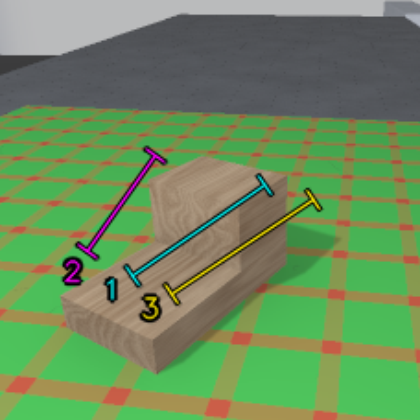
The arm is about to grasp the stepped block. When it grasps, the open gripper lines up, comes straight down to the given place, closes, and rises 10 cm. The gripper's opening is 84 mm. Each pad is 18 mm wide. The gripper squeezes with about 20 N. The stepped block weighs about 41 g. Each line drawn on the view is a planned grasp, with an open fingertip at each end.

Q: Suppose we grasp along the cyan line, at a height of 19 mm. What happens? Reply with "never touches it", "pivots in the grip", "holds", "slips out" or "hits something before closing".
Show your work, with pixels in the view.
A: Open fingertips: [132, 275] and [264, 185]
Way in: clear.
The fingers overlap it by 19 mm from their tips.
Width at the pads: 30 mm
Once gripped, the pads press on it head-on.
Weight: about 41 g
Center of mass: [201, 245], 12 mm horizontally from the middle of where it's gripped
The pads can hold that.
Answer: holds
